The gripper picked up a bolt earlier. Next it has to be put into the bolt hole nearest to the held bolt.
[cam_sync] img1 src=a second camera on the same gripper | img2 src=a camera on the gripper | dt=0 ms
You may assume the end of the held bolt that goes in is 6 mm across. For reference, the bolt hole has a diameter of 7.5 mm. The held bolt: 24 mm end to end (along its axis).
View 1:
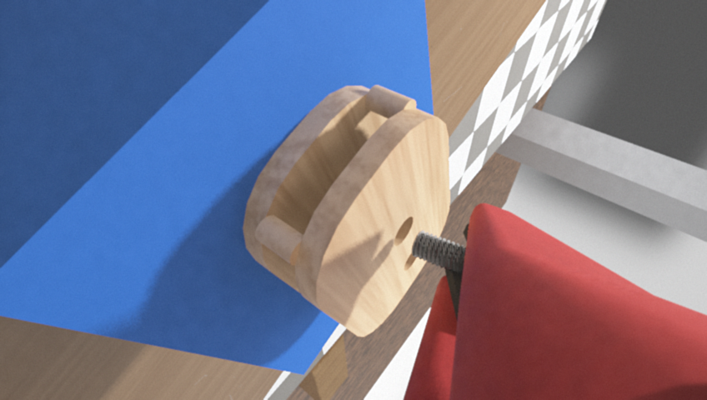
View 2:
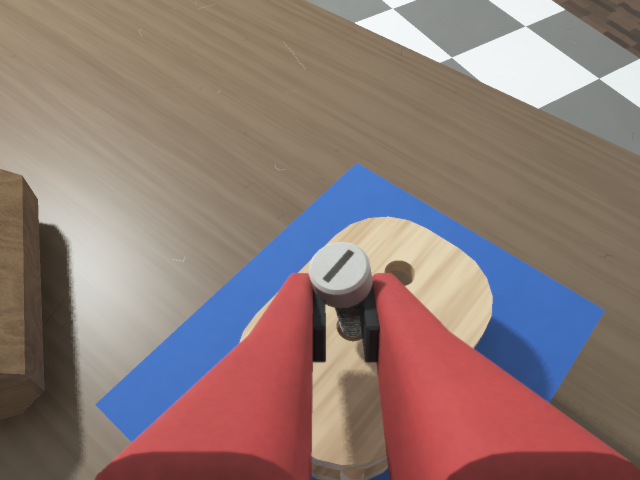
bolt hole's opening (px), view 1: [403, 231]
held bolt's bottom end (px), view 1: [417, 243]
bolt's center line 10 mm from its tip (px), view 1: [462, 260]
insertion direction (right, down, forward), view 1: [-0.78, -0.45, 0.43]
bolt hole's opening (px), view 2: [352, 326]
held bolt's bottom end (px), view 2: [353, 324]
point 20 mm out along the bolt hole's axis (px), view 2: [357, 280]
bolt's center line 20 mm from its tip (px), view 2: [341, 277]
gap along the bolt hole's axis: 4.4 mm
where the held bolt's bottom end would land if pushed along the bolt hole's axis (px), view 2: [352, 333]
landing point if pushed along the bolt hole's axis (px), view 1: [400, 232]
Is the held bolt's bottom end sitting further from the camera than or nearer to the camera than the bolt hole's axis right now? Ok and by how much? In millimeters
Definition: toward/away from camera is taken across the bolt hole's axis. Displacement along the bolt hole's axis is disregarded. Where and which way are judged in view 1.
nearer, 1.7 mm
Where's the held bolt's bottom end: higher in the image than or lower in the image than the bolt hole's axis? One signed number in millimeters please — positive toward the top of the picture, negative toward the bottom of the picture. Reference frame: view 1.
-0.7
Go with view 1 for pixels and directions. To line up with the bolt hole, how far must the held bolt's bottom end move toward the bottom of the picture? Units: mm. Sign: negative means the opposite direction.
-0.7
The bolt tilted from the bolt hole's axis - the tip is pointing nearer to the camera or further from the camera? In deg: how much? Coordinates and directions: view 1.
further, 4°
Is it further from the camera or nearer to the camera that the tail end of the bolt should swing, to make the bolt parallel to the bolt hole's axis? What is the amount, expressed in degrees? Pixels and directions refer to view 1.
further, 4°
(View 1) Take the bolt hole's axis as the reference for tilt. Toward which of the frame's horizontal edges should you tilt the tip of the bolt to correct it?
Toward the top edge
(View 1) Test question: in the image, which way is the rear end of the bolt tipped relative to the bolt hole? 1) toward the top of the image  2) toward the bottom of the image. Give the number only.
1
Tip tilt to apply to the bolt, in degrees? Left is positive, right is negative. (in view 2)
+9°
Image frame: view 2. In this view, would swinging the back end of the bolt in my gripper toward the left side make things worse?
Yes
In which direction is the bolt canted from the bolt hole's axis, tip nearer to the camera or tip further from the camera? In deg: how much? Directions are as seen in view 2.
further, 1°
